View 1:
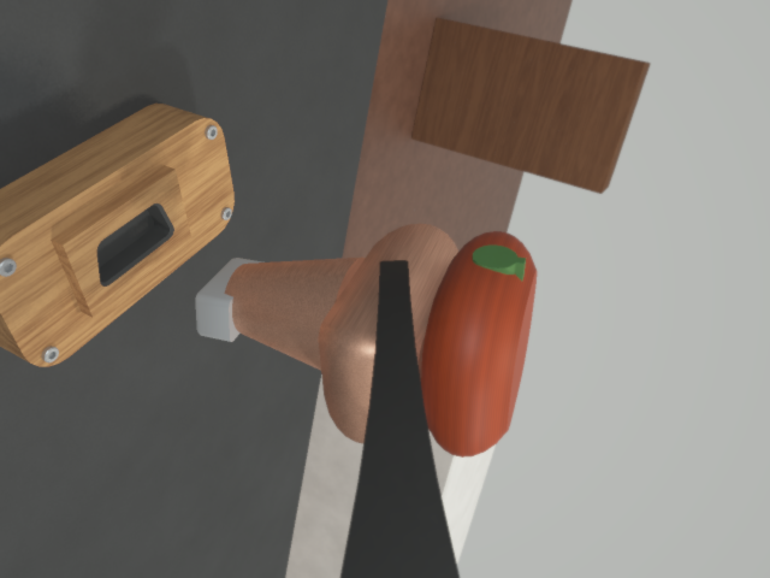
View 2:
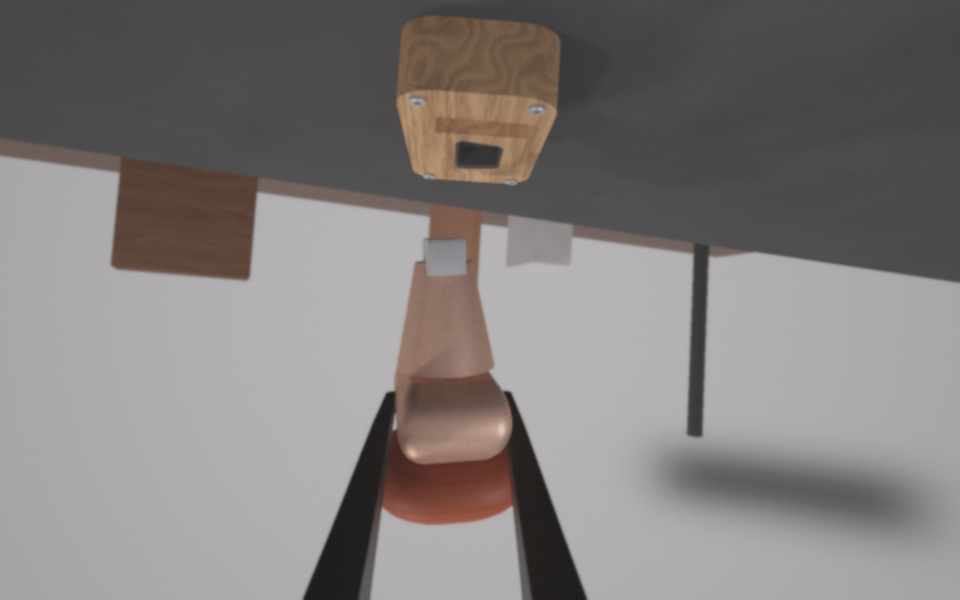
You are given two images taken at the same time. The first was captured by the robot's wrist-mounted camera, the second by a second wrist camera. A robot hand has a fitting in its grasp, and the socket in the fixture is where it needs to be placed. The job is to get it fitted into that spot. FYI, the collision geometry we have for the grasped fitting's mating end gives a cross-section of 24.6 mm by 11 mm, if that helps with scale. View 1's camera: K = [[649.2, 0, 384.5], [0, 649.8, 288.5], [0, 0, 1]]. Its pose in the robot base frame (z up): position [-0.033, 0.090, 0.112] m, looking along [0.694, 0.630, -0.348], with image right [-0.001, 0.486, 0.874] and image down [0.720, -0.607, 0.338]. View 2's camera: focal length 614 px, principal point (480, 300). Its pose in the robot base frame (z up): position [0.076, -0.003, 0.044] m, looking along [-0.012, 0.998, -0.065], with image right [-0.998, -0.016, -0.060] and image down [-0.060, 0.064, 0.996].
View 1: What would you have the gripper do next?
Swing the fitting's back end 11 degrees toward the bottom of the picture and 3 degrees toward the viewer, pivoting on its leading end. Twist it 7 degrees anticlockwise, as seen from its back end. Shift the fitting 0.35 cm toward the top of the picture and 0.83 cm toward the viewer. Then slide it straight in.
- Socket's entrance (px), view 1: (135, 241)
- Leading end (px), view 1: (218, 292)
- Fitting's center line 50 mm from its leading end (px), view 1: (401, 326)
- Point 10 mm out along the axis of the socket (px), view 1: (163, 253)
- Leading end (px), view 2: (443, 238)
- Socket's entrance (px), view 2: (478, 157)
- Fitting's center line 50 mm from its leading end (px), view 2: (446, 405)
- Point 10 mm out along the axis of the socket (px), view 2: (476, 190)
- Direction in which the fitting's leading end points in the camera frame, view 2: [-0.01, -0.99, -0.13]
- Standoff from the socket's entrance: 2.43 cm
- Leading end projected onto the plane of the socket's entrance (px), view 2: (448, 157)
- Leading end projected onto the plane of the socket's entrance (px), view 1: (149, 262)
